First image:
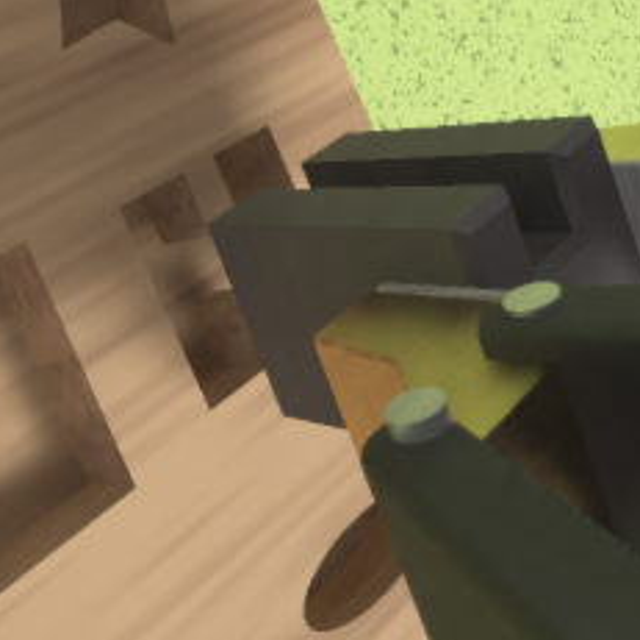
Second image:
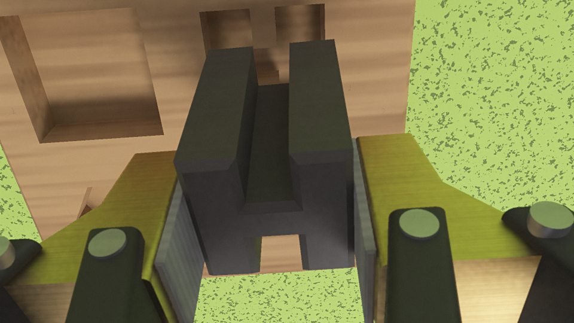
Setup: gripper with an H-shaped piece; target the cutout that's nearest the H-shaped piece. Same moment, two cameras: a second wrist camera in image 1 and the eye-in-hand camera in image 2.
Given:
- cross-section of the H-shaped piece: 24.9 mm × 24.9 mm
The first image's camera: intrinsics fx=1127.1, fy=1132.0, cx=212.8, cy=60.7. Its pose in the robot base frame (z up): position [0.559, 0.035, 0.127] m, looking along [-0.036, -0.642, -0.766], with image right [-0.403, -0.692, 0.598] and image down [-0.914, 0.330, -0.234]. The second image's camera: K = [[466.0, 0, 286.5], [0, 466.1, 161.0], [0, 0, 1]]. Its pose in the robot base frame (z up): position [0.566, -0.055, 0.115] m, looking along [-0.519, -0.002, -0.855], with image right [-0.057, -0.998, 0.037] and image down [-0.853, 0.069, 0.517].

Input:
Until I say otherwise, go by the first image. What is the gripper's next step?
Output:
Tilt the H-shaped piece's rear end 8° up in the image, pivoting on its tip. Roll it 2° clockwise, as seen from its rear end. Move the H-shaped piece 2.3 mm up in the image and 3.1 mm toward the camera. Then push it straight in.
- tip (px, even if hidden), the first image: (309, 268)
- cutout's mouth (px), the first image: (240, 260)
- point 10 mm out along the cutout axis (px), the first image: (291, 251)
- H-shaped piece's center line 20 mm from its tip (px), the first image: (433, 276)
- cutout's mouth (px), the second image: (266, 67)
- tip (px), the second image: (277, 96)
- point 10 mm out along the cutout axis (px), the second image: (266, 84)
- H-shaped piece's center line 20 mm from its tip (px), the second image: (275, 152)
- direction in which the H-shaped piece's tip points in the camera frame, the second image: [0.01, -0.62, 0.78]
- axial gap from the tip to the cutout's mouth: 9.3 mm
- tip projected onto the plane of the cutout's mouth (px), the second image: (277, 80)
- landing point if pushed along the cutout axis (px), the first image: (261, 275)
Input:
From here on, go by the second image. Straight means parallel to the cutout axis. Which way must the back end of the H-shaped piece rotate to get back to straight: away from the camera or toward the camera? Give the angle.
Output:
Toward the camera, 7°
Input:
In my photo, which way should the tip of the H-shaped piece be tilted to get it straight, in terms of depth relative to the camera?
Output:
Away from the camera
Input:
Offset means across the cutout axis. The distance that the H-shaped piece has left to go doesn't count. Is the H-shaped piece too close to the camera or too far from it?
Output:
Too far
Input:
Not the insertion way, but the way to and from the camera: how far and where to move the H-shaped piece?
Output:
3.1 mm closer to the camera
